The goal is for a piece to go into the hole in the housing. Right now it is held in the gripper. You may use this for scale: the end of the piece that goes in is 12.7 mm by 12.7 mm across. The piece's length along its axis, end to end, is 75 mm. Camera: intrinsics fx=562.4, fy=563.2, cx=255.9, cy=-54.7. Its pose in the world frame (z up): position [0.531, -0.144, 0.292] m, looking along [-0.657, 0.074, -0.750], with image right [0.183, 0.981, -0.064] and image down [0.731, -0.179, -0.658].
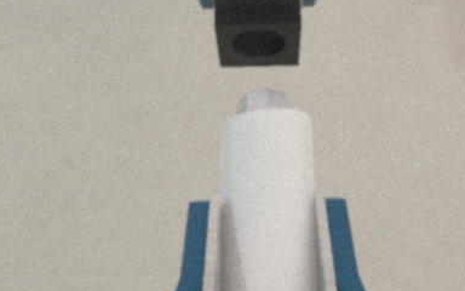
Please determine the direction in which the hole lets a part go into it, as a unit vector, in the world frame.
[-0.99, 0.17, 0.02]

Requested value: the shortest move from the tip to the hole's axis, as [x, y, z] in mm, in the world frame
[-0.3, -1.5, -3.1]

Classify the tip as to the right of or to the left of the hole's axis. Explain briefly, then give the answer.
Tip at [265, 102], hole at [258, 46]
Gap along the axis ≈ 17.6 mm
Pushed straight in, it lands at [263, 40]
Its miss has a component of 5.1 px to the right
Scale that way ≈ 3.67 px/mm
Offset = 5.1 / 3.67 = 1.4 mm
Answer: right

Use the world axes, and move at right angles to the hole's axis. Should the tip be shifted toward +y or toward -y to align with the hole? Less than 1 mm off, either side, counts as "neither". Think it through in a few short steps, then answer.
Move to the right ≈ -1.4 mm, along [0.17, 0.98, -0.05]
Move further from the camera ≈ 3.1 mm, along [-0.02, -0.04, -1.00]
y: -1.4 × 0.98 + 3.1 × -0.04 = -1.5 mm
Answer: -y

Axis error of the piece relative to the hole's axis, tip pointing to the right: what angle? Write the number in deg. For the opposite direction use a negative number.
0

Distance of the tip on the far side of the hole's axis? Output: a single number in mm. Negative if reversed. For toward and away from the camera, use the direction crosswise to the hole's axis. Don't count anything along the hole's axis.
-3.1

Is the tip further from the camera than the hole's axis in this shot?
no

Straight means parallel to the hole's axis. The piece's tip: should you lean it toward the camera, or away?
toward

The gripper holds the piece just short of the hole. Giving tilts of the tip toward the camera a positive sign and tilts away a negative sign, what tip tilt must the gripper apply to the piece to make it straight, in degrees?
+4°

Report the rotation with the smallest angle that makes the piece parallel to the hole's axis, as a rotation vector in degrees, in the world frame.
[1, 4, 0]
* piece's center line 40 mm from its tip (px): [268, 283]
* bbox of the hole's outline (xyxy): [231, 32, 285, 59]
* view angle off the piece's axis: 61°
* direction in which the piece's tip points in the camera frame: [-0.01, -0.71, 0.70]
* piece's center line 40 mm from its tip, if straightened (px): [269, 286]
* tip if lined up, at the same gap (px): [259, 107]
